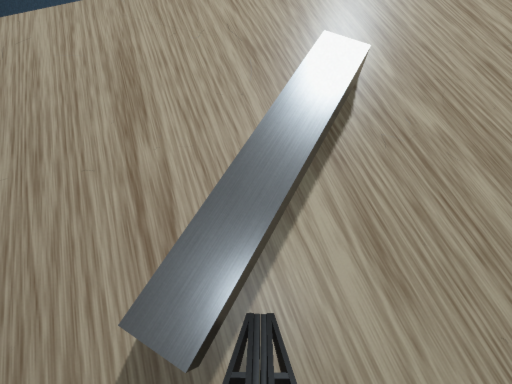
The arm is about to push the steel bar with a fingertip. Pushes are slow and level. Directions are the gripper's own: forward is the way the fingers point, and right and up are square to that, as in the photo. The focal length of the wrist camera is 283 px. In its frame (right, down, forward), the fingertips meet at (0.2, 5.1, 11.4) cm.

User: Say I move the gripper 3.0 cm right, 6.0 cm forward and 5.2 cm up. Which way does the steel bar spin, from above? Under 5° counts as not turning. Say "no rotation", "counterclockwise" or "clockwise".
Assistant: no rotation
